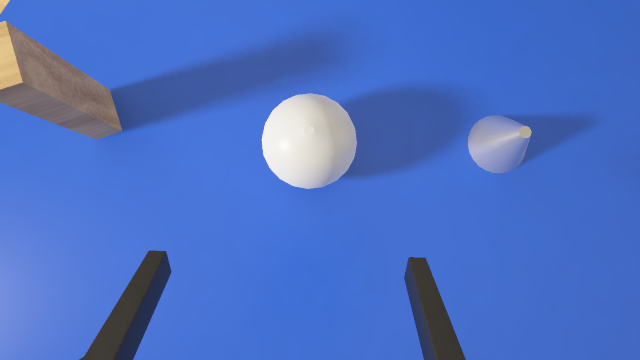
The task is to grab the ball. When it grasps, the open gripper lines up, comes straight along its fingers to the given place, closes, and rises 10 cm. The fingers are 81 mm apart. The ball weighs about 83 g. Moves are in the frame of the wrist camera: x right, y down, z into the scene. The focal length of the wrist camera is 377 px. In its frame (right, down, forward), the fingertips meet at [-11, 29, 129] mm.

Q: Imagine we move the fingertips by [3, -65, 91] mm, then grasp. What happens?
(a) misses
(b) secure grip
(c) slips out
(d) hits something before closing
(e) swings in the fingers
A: a

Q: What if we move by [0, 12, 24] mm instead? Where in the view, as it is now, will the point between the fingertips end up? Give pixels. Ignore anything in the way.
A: [293, 282]

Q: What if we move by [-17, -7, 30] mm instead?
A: [254, 233]

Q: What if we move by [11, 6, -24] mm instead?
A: [319, 306]

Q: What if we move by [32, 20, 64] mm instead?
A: [362, 275]
